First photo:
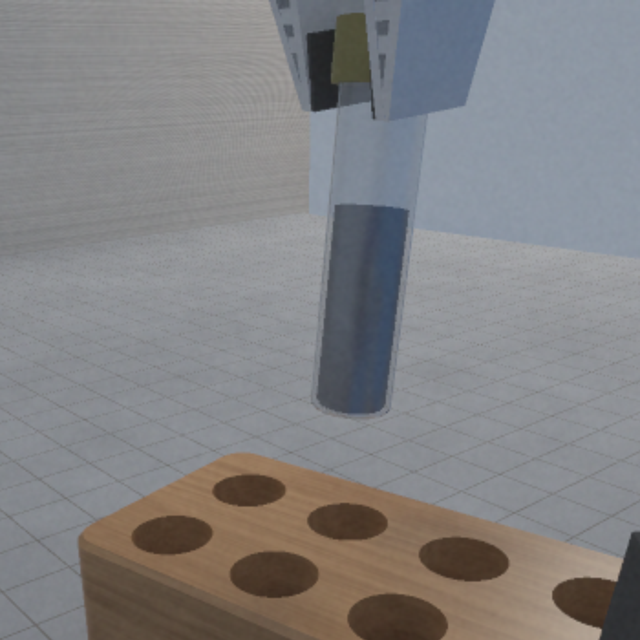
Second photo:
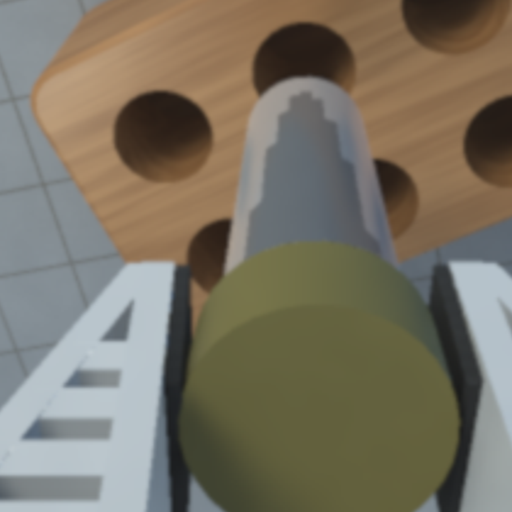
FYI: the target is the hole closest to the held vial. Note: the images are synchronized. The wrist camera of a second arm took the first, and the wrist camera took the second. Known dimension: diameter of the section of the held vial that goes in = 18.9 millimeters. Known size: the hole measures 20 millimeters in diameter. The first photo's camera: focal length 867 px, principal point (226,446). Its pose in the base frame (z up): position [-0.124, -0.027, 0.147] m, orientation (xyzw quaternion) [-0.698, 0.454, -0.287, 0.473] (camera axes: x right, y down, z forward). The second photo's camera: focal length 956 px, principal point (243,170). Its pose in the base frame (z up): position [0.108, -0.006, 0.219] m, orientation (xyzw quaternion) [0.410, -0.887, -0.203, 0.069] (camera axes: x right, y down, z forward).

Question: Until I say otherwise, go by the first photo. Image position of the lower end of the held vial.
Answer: (349,407)

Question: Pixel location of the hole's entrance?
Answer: (347,521)

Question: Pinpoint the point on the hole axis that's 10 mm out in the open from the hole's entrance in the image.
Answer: (348,484)

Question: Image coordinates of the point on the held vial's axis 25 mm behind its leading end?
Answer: (361,302)

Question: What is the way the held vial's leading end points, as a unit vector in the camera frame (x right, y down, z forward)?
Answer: [-0.05, 0.94, 0.35]

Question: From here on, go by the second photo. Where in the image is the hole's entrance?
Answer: (304,72)

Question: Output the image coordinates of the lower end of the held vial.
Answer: (305,132)

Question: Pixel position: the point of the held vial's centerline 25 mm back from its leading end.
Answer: (307,185)

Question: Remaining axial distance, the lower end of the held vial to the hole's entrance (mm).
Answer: 29.9 mm

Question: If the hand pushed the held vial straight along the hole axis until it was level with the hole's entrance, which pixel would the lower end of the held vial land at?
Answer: (303,72)

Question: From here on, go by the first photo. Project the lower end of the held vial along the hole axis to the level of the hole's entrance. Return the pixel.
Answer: (346,520)

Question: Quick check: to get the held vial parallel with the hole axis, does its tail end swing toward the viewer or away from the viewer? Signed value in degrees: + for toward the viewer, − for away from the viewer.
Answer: 3

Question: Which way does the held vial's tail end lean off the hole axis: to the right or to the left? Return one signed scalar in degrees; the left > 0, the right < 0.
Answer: -4

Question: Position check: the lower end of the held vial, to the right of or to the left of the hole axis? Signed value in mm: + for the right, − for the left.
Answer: -0.1

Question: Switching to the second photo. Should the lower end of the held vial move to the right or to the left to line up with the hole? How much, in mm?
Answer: right, 0.2 mm

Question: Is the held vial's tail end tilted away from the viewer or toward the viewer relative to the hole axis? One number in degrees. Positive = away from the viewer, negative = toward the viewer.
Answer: -5
